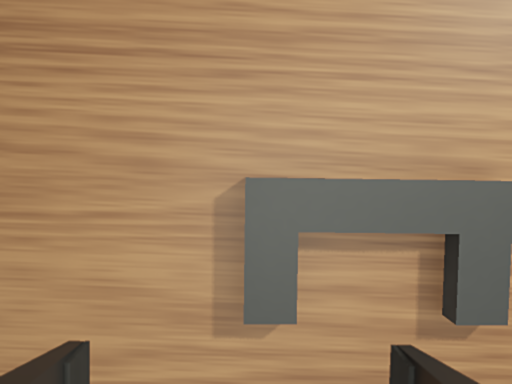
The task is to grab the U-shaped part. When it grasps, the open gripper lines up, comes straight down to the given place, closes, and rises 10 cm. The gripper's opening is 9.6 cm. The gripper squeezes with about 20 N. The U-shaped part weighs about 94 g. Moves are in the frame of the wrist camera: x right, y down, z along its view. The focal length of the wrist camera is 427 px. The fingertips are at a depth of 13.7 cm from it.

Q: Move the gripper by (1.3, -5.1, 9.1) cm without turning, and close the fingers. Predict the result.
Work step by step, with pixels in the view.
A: Open fingertips: (181, 197) and (361, 201)
Their height above the table: 0.6 cm
Way in: a finger hits the U-shaped part at (367, 189).
Answer: A finger hits the U-shaped part on the way in.

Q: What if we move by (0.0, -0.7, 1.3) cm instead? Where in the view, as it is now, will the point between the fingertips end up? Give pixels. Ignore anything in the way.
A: (241, 330)

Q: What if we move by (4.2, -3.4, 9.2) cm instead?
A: (324, 232)

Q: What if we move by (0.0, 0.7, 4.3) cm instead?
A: (244, 339)
